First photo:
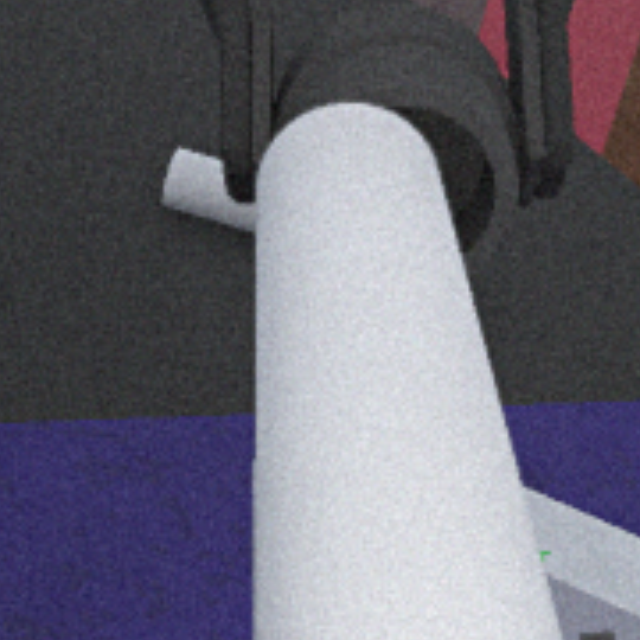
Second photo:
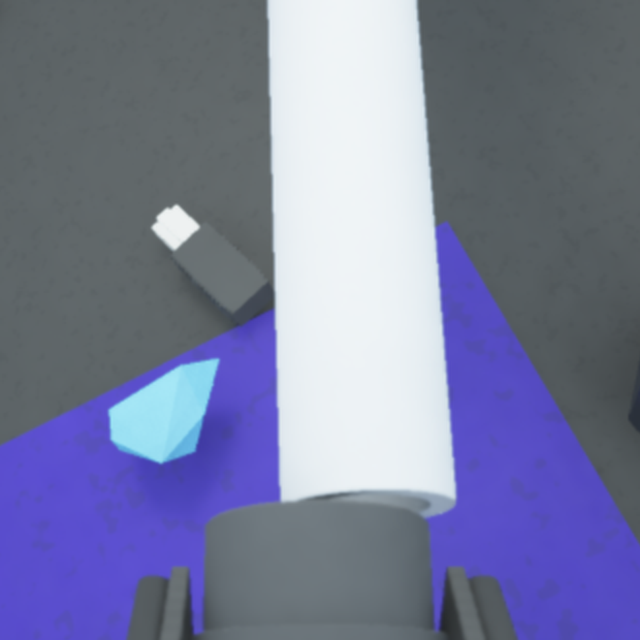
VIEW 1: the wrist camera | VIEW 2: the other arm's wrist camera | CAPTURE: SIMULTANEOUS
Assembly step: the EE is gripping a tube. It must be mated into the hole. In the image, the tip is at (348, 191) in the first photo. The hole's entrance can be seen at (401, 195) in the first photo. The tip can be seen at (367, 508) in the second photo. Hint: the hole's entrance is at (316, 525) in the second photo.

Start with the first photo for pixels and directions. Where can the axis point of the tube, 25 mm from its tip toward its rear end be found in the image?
(360, 285)

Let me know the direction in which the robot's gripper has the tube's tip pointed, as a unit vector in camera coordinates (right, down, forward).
[-0.04, -0.49, 0.87]

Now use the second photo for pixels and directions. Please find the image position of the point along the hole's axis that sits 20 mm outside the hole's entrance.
(314, 369)

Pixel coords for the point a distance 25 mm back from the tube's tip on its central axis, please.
(357, 313)

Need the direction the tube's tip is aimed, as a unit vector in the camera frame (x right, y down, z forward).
[0.02, 0.96, -0.28]

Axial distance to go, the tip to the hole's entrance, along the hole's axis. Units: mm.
1.8 mm

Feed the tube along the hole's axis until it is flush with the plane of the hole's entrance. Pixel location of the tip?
(368, 523)

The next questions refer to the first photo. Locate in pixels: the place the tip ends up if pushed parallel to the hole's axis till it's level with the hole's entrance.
(347, 185)

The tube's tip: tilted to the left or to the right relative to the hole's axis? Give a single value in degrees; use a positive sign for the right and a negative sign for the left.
-1

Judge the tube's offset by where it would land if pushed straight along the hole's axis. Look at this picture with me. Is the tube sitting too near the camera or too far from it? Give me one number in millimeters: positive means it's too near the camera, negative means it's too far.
+1.9 mm

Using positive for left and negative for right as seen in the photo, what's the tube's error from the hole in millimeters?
+5.9 mm

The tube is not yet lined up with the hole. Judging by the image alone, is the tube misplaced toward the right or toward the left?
Toward the left

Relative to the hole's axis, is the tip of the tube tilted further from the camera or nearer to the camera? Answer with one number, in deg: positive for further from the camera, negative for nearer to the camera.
1
